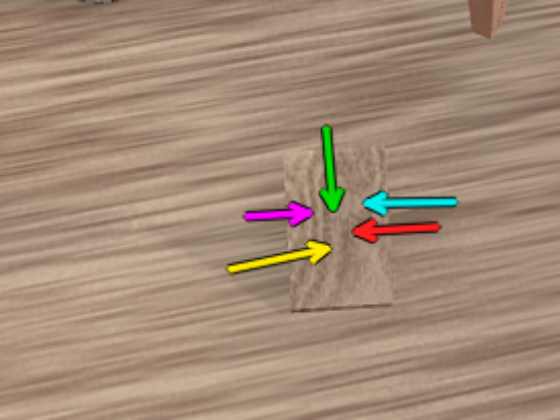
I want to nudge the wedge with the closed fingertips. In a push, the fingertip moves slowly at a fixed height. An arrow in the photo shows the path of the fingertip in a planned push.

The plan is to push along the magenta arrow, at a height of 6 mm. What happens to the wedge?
It slides, and turns clockwise by about 25° (seen from above).

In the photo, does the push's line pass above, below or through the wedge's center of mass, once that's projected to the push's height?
Above it

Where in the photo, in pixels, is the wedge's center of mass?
(336, 224)
